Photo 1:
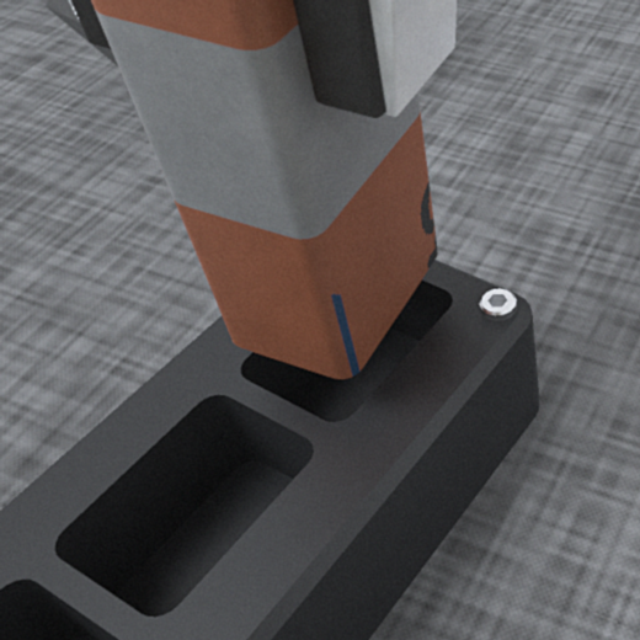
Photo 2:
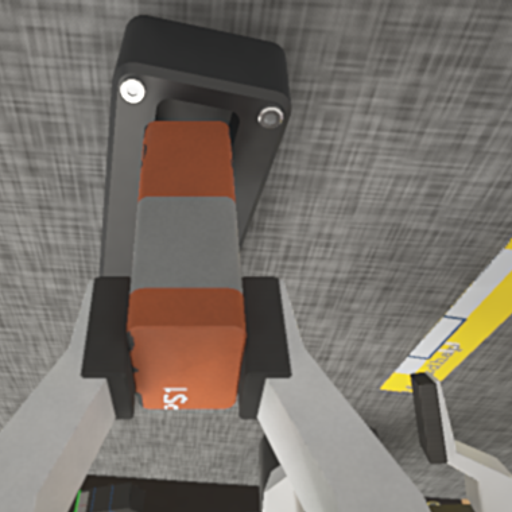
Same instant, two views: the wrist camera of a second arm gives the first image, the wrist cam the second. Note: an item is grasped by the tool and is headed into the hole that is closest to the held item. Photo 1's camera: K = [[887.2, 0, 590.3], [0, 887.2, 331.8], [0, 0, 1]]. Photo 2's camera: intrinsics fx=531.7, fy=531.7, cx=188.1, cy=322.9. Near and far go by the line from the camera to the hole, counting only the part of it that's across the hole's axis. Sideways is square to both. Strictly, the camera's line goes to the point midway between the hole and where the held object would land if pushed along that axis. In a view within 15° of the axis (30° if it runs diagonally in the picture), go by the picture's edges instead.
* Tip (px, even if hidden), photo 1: [340, 293]
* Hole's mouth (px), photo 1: [350, 332]
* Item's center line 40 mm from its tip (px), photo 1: [282, 67]
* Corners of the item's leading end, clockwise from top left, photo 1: [330, 217], [440, 249], [351, 382], [228, 342]
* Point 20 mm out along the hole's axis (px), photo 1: [320, 241]
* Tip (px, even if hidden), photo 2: [187, 171]
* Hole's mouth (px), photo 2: [189, 155]
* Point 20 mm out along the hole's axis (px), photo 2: [185, 204]
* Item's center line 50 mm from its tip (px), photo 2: [186, 324]
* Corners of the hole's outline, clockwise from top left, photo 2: [157, 96], [242, 113], [216, 204], [144, 191]
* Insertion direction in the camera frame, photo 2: [0.05, -0.80, 0.59]
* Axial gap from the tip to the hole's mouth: 8.2 mm
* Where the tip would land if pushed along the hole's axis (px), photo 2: [188, 152]
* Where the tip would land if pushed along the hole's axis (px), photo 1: [351, 328]
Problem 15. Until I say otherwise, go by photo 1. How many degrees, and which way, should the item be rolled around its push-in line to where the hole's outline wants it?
10° clockwise.
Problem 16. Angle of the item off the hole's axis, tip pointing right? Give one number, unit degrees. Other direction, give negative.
-2
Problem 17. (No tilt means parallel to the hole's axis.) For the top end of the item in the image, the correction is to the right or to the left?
left
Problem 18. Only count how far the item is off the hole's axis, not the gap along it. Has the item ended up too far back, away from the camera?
Yes
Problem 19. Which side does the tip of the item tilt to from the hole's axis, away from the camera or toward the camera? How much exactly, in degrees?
Away, 2°
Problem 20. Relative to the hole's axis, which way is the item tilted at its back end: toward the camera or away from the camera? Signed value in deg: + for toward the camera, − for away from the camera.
2
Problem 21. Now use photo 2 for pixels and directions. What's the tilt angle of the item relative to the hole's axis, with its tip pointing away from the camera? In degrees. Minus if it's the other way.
0
